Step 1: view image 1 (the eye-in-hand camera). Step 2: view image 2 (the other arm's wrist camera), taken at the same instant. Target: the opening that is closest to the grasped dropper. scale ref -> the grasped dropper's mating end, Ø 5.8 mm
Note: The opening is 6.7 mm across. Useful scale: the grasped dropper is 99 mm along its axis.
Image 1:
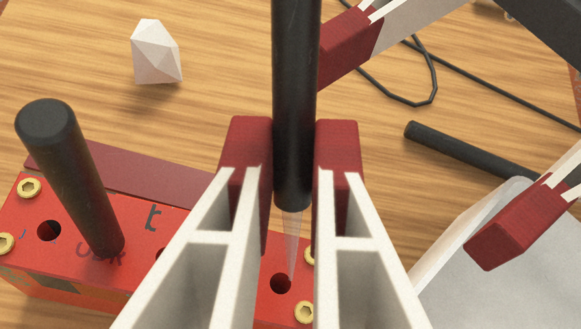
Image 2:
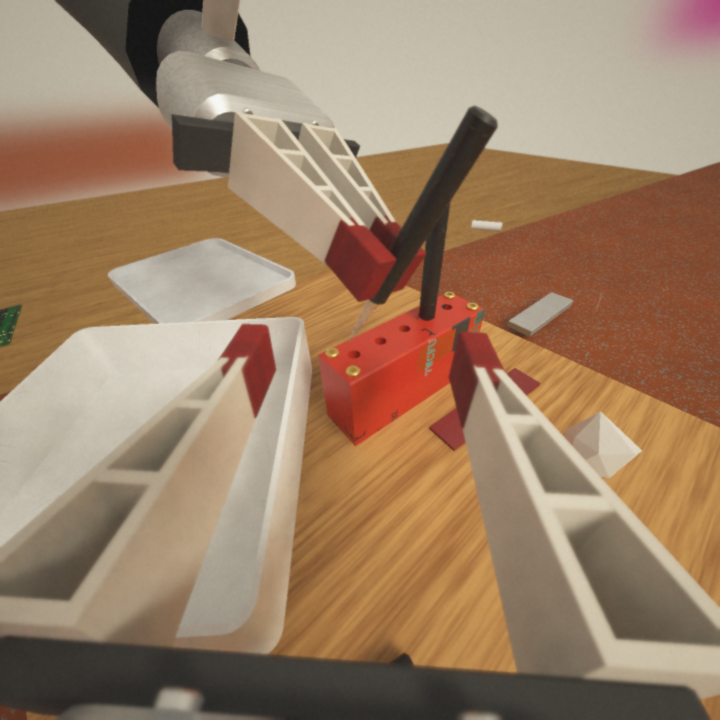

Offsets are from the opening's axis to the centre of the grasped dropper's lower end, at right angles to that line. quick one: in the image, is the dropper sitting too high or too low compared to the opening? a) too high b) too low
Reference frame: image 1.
b
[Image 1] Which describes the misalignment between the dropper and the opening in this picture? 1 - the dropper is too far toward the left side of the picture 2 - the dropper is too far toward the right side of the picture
2
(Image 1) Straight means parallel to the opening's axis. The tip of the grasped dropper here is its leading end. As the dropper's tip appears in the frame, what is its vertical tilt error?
Tip tilted down
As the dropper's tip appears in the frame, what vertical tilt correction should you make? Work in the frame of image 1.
Tip tilted up
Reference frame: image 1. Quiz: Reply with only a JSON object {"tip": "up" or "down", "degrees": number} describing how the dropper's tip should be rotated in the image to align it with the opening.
{"tip": "up", "degrees": 26}
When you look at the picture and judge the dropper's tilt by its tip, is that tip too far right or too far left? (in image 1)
The tip is too far right.
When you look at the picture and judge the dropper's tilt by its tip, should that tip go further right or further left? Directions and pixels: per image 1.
The tip should go further left.
